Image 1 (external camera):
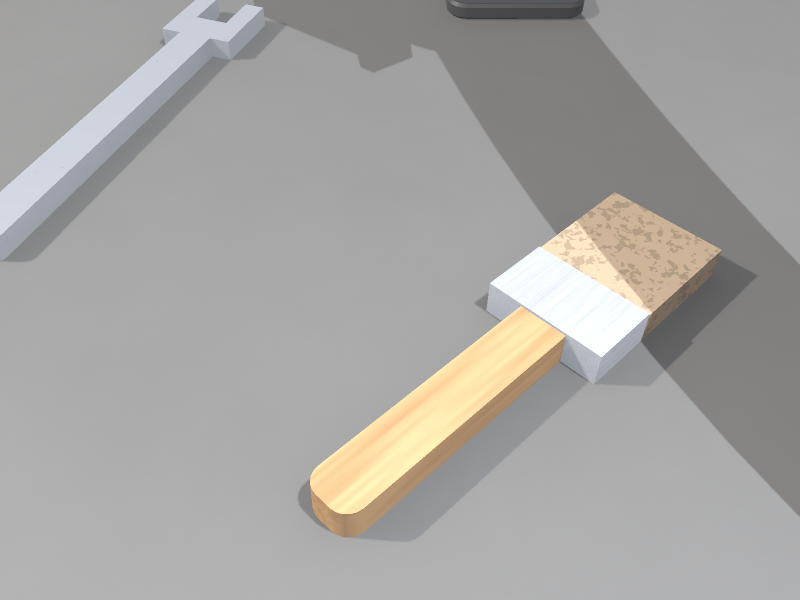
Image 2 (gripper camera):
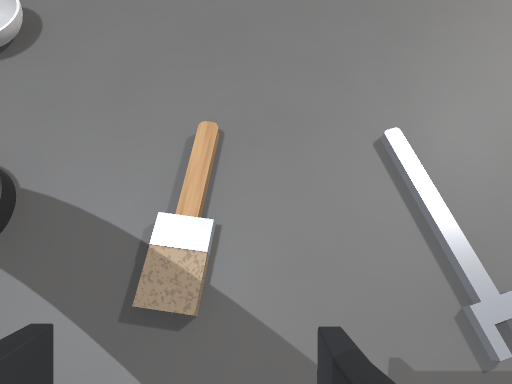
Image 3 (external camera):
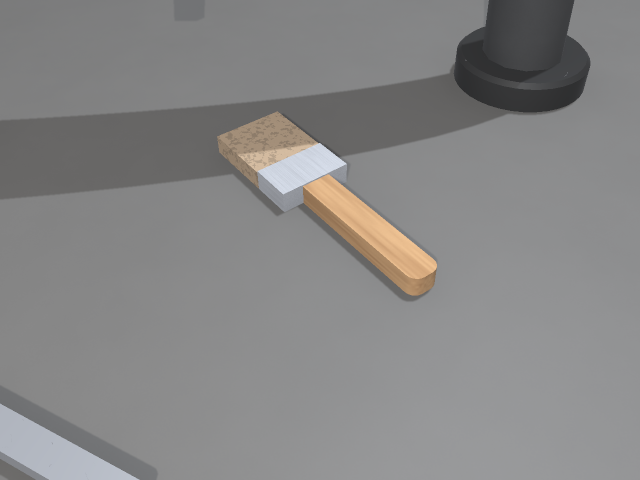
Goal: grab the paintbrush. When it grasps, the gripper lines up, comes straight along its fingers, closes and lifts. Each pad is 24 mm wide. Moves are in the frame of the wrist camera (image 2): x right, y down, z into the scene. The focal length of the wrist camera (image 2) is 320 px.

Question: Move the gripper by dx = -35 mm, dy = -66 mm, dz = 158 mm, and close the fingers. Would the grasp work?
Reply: No

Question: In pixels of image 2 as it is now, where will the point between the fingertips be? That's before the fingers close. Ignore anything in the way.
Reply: (185, 173)

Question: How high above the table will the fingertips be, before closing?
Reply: 26 mm
